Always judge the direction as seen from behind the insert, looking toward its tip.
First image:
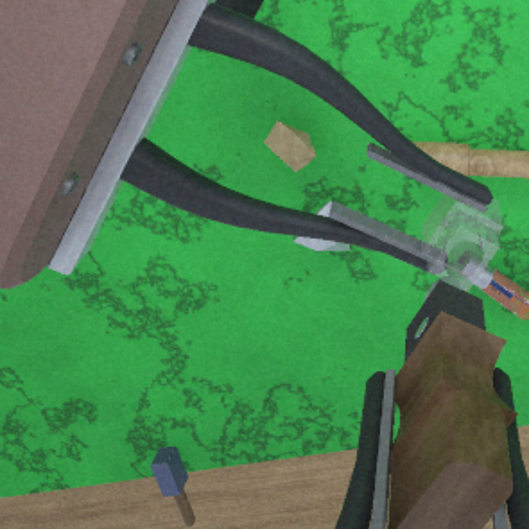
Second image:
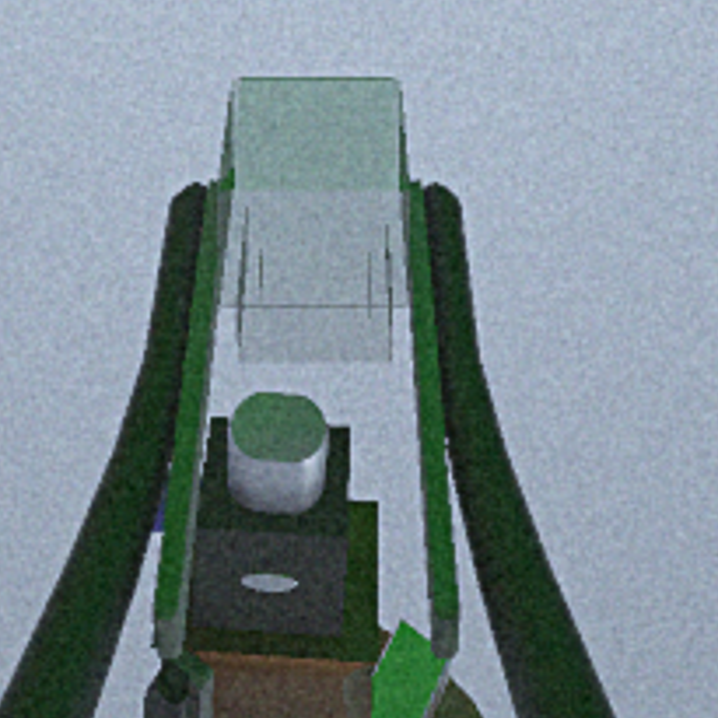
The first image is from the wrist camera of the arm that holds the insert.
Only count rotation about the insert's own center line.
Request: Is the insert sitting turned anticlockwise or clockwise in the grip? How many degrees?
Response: clockwise, 31°
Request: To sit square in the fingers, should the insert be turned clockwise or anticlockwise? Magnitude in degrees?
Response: anticlockwise, 31°
